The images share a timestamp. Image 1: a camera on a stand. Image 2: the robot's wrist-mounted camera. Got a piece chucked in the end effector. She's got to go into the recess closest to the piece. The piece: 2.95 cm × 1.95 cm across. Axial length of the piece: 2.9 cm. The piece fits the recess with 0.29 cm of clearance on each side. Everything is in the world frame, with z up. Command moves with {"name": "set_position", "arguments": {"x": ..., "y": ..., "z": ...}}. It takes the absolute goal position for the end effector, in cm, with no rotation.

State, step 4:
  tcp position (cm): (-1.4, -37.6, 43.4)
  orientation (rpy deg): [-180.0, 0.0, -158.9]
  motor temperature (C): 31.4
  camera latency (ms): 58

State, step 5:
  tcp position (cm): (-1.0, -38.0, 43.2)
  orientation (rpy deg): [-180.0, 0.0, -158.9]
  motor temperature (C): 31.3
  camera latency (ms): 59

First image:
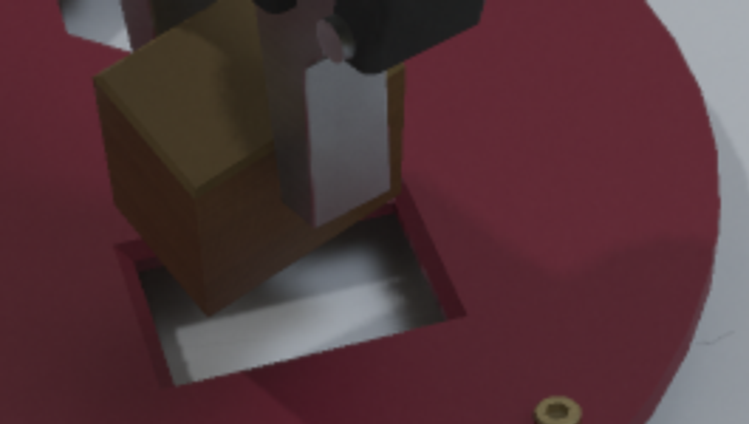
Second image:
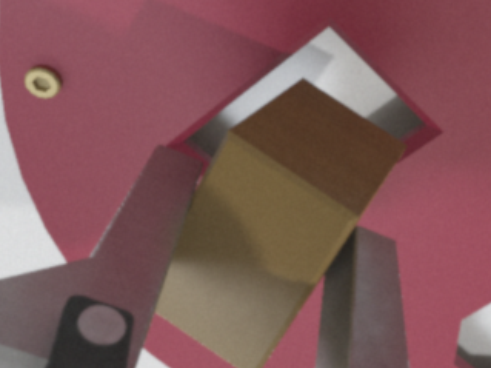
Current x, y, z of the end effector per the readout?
(-1.0, -38.0, 43.2)

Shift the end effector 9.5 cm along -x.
{"name": "set_position", "arguments": {"x": -10.5, "y": -38.0, "z": 43.2}}

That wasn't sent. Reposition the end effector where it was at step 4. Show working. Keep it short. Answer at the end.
Now at (-1.0, -38.0, 43.2)
Move by (-0.4, 0.4, 0.2)
x: -1.0 - 0.4 = -1.4
y: -38.0 + 0.4 = -37.6
z: 43.2 + 0.2 = 43.4
Answer: {"name": "set_position", "arguments": {"x": -1.4, "y": -37.6, "z": 43.4}}

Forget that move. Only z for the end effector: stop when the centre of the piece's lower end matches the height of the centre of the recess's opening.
{"name": "set_position", "arguments": {"x": -1.0, "y": -38.0, "z": 42.1}}
